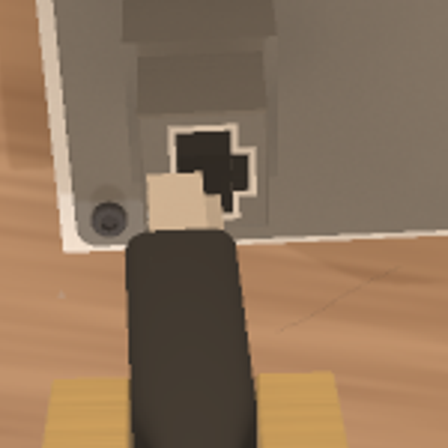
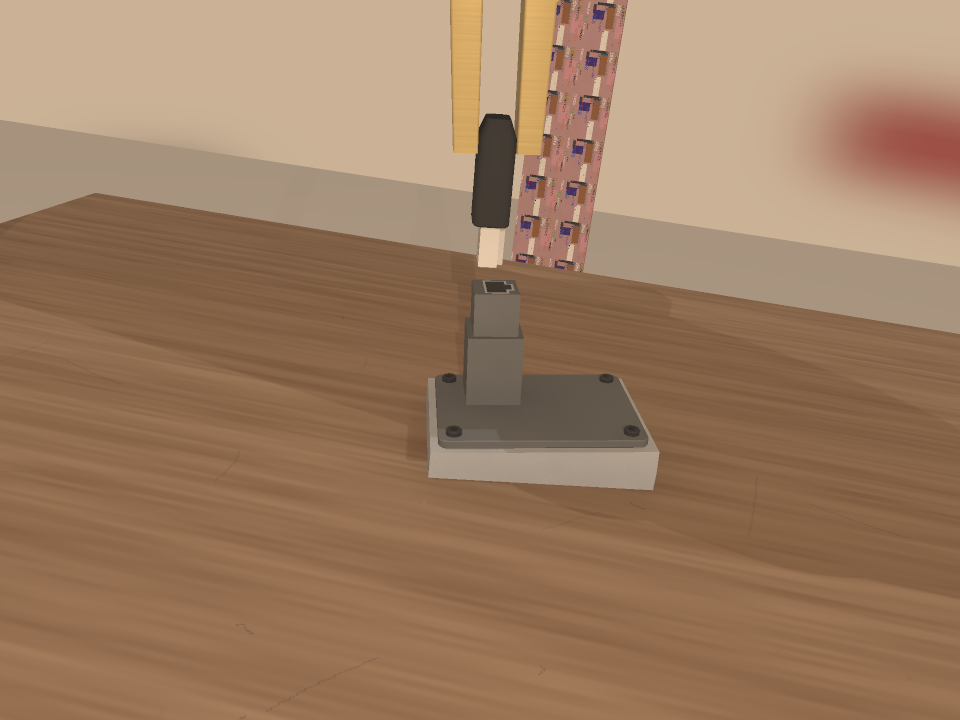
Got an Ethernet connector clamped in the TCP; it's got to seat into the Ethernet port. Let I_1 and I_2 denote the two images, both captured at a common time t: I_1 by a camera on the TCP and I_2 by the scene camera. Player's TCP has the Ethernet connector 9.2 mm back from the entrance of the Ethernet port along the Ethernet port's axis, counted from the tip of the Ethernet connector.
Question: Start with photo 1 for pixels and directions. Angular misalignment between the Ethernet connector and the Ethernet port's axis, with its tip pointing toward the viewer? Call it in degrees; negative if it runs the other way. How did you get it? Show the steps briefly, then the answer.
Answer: If it were straight, the Ethernet connector would be seen about 32° from end-on
It's seen about 33° from end-on
Its back end leans 33 - 32 = 1° away from the viewer, so its tip points toward the viewer
Answer: 1
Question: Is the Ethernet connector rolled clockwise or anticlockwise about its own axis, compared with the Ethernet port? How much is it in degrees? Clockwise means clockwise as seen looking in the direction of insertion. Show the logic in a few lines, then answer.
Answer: Across its tip, its midline runs from (139,214) to (211,211)
Matched to the Ethernet port, that would run from (139,215) to (211,210)
So it's rolled about 1° clockwise
Answer: clockwise, 1°
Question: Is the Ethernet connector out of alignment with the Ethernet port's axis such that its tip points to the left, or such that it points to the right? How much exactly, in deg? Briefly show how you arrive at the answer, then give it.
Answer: Tip at (175,213)
30 mm back along its center line: (188,366)
If it were straight, that would be at (177,360)
The difference has a component of 10.7 px to the right
At about 9.19 px/mm, that's 10.7 / 9.19 = 1.2 mm
Its back end leans asin(1.2 / 30) = 2° that way, so its tip points to the left
Answer: left, 2°
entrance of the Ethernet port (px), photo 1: (204,173)
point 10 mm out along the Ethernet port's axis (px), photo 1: (206,215)
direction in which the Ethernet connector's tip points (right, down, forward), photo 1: [-0.04, -0.68, 0.74]
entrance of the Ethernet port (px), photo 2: (495,286)
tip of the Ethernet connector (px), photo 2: (486,262)
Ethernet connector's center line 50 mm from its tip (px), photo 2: (498,119)
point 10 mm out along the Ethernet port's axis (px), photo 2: (496,260)
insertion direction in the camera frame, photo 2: [-0.04, 0.91, 0.41]
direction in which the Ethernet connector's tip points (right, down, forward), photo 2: [-0.08, 0.90, 0.43]
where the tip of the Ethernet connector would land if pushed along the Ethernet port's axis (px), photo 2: (485,286)
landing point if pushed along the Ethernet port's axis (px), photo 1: (174,174)
